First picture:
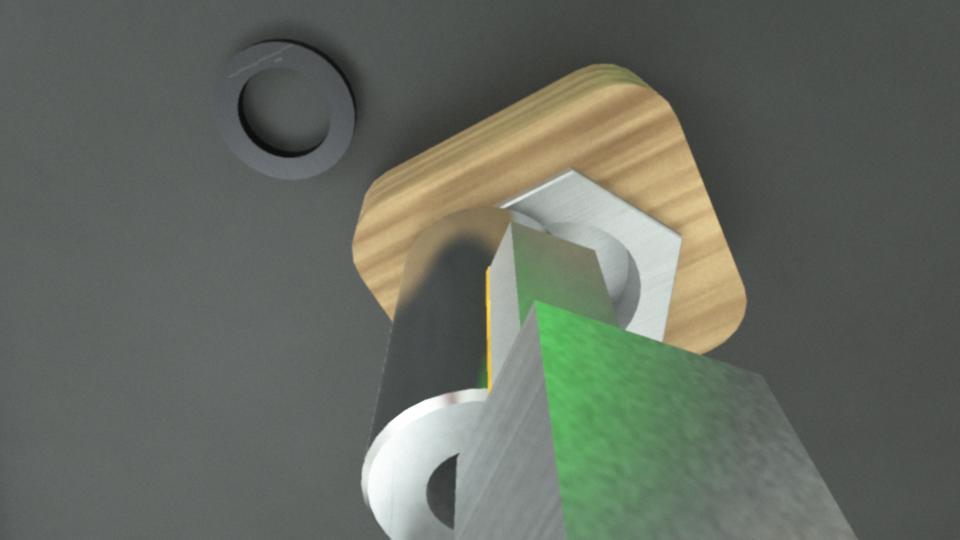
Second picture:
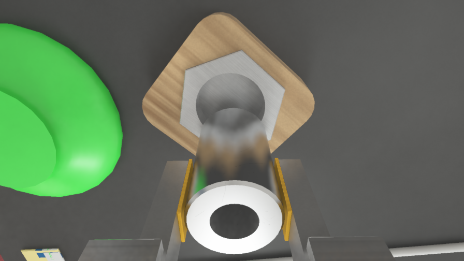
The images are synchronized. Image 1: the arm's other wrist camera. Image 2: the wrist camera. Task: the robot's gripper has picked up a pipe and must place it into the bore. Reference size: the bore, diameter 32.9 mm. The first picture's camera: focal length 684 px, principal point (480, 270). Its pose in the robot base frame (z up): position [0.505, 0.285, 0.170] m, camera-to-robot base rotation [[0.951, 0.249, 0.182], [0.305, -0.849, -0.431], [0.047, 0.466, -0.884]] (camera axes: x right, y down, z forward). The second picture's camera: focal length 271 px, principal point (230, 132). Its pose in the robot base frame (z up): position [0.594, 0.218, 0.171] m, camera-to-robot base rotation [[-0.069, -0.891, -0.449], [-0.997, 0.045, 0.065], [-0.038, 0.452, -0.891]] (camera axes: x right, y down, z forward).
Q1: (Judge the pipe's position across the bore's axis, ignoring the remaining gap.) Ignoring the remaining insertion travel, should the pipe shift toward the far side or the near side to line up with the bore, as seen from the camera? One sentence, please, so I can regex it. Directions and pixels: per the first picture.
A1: It should shift toward the far side.
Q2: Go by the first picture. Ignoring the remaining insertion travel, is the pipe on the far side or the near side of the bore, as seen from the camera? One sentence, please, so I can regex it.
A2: It is on the near side.
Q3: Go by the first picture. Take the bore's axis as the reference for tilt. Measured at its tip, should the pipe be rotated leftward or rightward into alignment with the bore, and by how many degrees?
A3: Leftward, 2.9°
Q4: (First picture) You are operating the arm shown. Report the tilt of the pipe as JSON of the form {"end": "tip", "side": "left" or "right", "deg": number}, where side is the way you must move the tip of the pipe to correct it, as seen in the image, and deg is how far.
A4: {"end": "tip", "side": "left", "deg": 2.9}
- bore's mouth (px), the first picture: (560, 296)
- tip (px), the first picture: (485, 283)
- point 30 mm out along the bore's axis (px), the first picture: (587, 388)
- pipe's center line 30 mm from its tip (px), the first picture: (487, 378)
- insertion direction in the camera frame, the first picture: [-0.05, -0.47, 0.88]
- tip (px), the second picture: (233, 138)
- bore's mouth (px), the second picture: (230, 107)
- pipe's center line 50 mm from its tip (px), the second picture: (234, 214)
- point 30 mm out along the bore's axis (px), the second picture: (227, 137)
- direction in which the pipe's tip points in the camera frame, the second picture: [0.00, -0.48, 0.87]
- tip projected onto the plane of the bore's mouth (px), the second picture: (233, 136)
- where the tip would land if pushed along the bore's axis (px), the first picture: (485, 279)
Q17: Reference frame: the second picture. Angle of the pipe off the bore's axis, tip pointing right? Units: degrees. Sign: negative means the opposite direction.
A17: -2.3
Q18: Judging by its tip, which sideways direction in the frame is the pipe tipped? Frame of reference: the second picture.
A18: Left
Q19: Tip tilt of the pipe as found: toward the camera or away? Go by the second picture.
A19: As found, the tip is tilted 1.9° toward the camera.
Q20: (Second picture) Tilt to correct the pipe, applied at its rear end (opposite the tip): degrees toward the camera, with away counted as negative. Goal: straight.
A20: 1.9°
